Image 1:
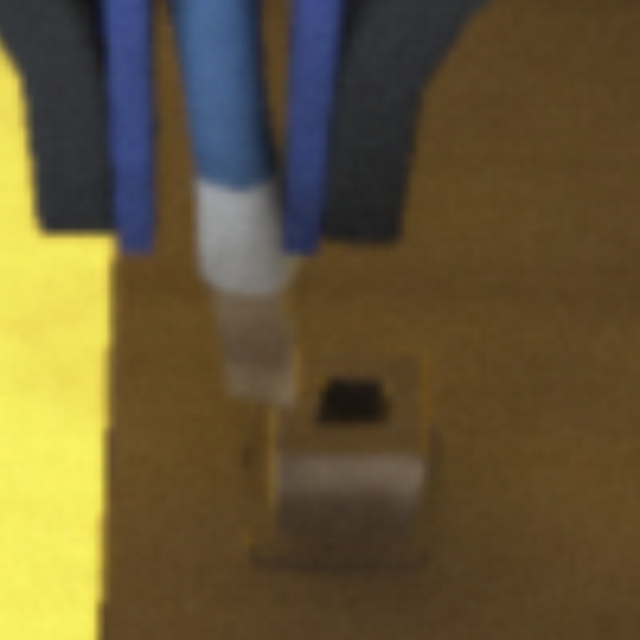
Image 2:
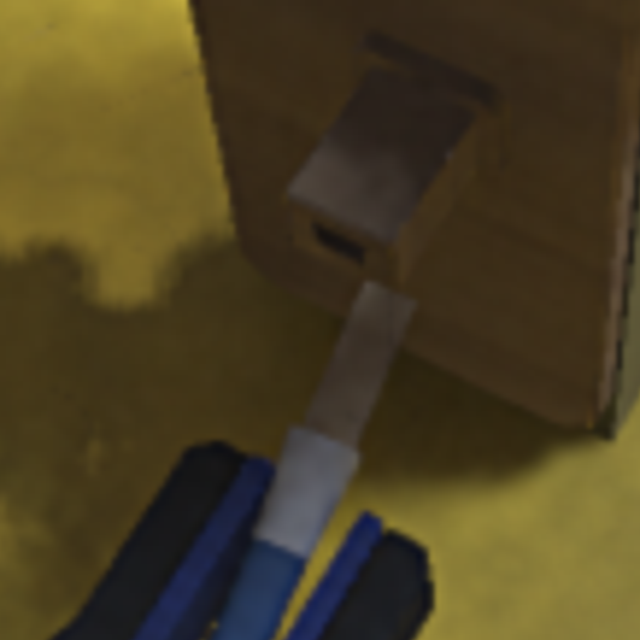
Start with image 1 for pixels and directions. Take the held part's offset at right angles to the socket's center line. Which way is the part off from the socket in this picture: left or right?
left
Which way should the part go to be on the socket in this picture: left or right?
right
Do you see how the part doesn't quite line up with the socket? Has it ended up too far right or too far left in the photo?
It's ended up too far left.
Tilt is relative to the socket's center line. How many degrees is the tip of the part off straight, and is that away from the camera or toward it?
10°, toward the camera
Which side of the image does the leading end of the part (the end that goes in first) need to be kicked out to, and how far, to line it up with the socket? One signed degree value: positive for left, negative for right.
7°
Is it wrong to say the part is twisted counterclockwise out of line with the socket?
Yes
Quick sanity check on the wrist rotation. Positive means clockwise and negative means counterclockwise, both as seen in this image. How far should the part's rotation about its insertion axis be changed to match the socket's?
-14°
